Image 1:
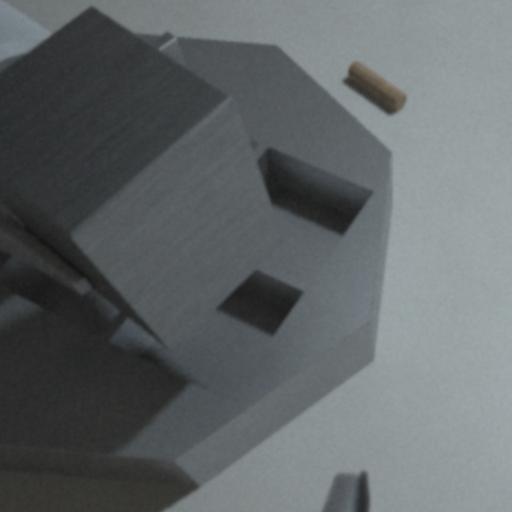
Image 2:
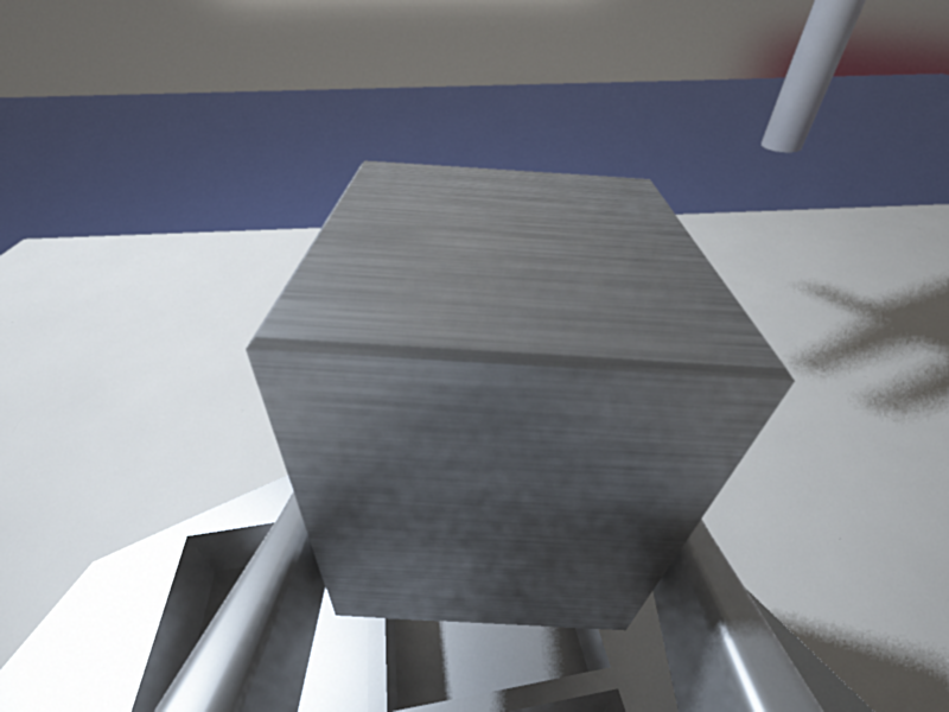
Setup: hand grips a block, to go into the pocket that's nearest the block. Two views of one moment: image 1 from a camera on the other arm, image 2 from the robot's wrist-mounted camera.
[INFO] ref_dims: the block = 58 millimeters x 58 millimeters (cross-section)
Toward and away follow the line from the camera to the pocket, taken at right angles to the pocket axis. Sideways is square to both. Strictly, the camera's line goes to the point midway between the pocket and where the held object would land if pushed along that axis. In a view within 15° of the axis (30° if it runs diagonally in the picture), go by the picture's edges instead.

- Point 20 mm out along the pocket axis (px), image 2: [481, 543]
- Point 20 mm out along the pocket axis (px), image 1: [195, 290]
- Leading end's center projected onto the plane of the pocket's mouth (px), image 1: [207, 315]
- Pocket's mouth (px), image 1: [208, 315]
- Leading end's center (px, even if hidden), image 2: [482, 498]
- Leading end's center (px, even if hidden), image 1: [174, 253]
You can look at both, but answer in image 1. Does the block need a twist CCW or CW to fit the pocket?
It needs an 11° twist CCW.
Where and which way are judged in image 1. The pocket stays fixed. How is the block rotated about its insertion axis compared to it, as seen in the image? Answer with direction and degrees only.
clockwise 11 degrees
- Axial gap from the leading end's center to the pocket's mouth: 44 mm
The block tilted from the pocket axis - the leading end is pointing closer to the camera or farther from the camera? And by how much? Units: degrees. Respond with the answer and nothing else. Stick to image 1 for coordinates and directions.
2° farther
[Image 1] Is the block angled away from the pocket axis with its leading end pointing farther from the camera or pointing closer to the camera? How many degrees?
2° farther
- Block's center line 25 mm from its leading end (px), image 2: [490, 431]
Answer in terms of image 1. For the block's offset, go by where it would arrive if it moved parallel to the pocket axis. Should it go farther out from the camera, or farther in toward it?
Farther in toward the camera, 1 mm.
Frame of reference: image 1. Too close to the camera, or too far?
Too far.
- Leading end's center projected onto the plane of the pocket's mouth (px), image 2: [482, 579]
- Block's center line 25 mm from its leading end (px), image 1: [148, 212]
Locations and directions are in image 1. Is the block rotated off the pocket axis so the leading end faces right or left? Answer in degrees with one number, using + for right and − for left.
3
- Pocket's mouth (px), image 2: [481, 576]
